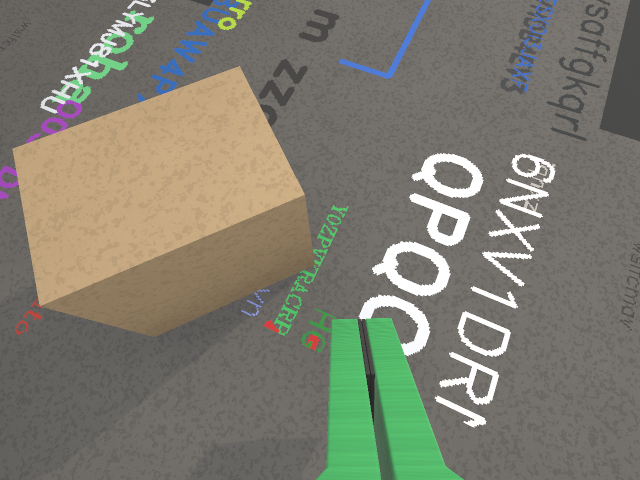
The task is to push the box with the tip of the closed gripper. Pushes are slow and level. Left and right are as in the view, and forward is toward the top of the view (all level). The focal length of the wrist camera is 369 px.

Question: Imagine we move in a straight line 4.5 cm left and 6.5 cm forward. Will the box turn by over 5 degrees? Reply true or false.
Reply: true

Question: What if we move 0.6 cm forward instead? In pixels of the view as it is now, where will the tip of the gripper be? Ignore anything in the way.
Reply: (360, 327)

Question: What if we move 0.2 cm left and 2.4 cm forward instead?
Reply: (352, 277)

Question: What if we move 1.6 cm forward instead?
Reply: (359, 298)

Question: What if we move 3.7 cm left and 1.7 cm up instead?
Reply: (239, 340)

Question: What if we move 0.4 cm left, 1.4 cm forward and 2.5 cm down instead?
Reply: (344, 315)

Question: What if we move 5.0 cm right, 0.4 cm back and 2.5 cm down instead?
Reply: (485, 361)
